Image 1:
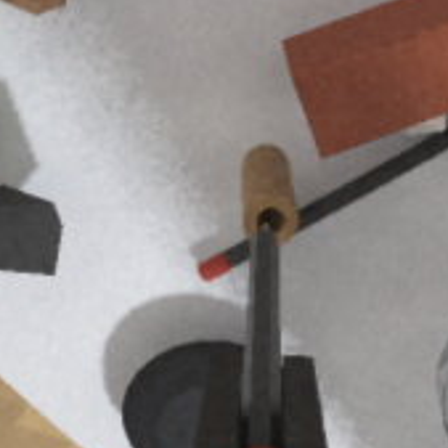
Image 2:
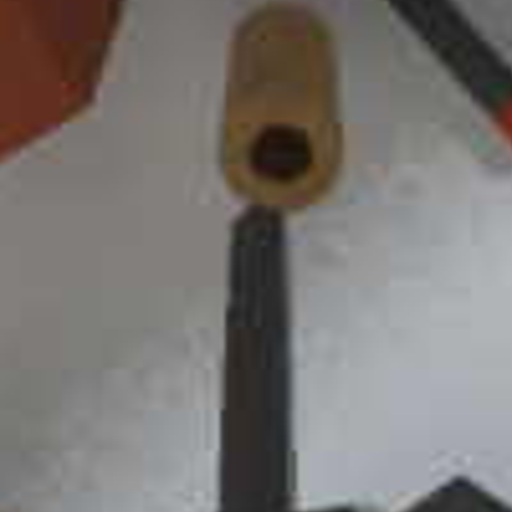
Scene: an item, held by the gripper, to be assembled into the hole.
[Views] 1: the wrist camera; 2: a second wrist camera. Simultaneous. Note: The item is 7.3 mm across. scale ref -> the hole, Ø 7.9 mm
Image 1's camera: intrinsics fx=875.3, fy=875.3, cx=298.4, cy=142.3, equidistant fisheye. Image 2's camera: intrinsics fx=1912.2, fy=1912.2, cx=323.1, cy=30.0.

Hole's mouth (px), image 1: [270, 221]
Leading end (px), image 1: [265, 225]
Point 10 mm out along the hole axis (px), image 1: [271, 235]
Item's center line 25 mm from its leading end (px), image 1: [264, 264]
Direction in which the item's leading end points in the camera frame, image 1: [-0.03, -0.29, 0.96]
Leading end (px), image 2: [260, 198]
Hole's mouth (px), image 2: [281, 156]
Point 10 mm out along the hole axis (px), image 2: [280, 182]
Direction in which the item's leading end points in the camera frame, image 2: [-0.03, -0.29, 0.96]
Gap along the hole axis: 0.9 cm
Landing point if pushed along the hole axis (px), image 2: [261, 172]
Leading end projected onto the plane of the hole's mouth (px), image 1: [264, 212]
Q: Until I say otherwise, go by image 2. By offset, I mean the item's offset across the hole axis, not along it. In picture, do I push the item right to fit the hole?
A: Yes
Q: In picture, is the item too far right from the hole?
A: No
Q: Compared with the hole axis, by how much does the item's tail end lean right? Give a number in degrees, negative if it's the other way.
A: +1
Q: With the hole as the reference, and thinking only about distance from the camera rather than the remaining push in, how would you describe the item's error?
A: Further from the camera than the target
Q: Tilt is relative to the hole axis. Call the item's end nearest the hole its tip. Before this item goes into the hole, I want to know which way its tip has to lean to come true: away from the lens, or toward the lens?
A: Away from the lens
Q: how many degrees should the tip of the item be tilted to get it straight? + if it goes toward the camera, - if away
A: -2°
